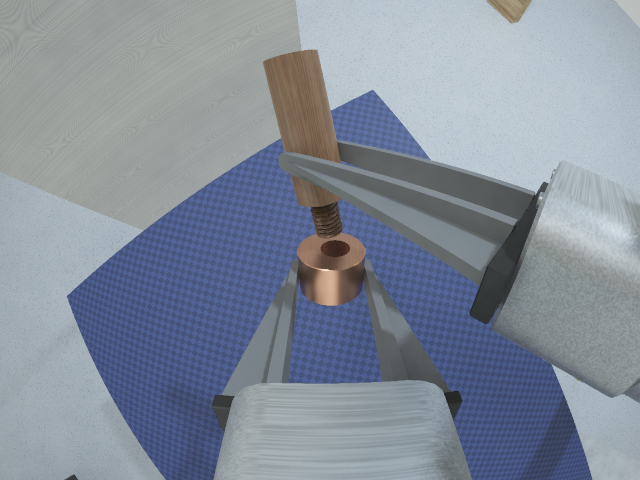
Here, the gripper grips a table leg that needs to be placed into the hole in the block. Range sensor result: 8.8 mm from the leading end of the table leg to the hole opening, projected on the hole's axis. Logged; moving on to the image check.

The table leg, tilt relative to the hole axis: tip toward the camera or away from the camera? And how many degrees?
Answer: toward, 4 degrees

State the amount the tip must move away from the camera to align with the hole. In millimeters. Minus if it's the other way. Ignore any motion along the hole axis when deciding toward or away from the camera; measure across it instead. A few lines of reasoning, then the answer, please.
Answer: Tip at [329, 232], hole at [335, 248]
Gap along the axis ≈ 8.8 mm
Pushed straight in, it lands at [329, 244]
Its miss has a component of 3.4 px away from the camera
Scale that way ≈ 0.95 px/mm
Offset = 3.4 / 0.95 = 3.6 mm
=> -3.6

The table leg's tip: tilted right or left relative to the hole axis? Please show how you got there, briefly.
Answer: Tip at [329, 232]
50 mm back along its center line: [311, 148]
If it were straight, that would be at [329, 147]
The difference has a component of 18.4 px left
At about 1.96 px/mm, that's 18.4 / 1.96 = 9.4 mm
Its back end leans asin(9.4 / 50) = 11° that way, so its tip points right
=> right

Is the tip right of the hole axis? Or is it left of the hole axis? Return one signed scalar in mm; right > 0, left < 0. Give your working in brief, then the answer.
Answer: Tip at [329, 232], hole at [335, 248]
Gap along the axis ≈ 8.8 mm
Pushed straight in, it lands at [329, 244]
Its miss has a component of 5.6 px left
Scale that way ≈ 1.7 px/mm
Offset = 5.6 / 1.7 = 3.3 mm
=> -3.3
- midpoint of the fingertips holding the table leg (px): [306, 152]
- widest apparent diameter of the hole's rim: 30 px
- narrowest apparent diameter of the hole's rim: 17 px
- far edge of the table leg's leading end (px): [330, 226]
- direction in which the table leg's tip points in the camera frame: [0.20, 0.84, 0.50]
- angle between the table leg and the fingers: 101 degrees
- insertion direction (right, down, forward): [0.01, 0.82, 0.57]
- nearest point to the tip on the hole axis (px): [335, 235]
